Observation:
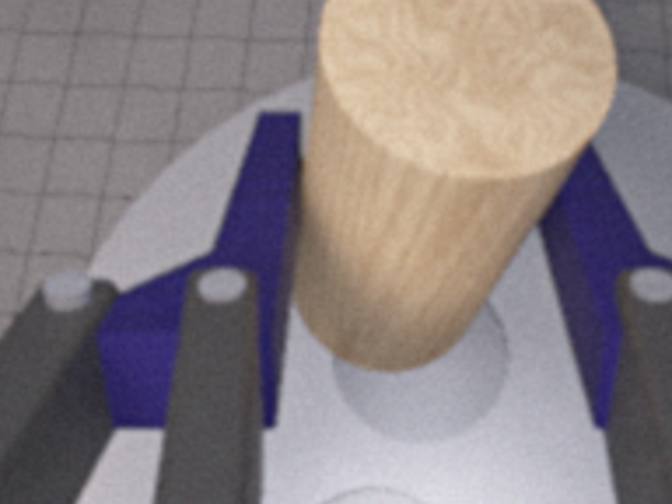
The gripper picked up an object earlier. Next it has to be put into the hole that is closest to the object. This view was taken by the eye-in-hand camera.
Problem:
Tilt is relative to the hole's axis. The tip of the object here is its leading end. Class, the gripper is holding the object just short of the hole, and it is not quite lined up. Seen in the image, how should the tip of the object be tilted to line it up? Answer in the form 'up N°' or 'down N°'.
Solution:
up 4°

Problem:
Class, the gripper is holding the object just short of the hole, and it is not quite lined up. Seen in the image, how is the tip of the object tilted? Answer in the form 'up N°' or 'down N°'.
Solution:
down 4°

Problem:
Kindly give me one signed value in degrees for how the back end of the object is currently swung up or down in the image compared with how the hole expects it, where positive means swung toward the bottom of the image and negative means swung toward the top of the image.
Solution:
-4°

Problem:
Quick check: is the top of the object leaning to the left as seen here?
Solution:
No.

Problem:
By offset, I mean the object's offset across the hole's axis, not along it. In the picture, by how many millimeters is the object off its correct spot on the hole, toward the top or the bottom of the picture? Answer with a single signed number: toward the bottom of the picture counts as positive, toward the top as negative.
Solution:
-3.7 mm

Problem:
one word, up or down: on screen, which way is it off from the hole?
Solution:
up

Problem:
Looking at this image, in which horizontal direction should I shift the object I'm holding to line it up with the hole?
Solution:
To the right.
